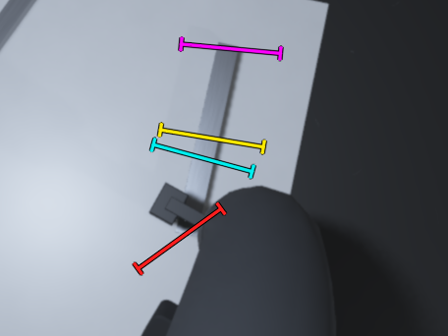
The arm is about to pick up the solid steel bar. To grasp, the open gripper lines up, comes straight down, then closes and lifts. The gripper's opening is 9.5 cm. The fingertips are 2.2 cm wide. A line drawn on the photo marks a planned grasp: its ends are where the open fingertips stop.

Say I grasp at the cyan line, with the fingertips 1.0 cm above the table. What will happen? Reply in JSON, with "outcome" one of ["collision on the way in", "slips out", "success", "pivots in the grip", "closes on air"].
{"outcome": "success"}
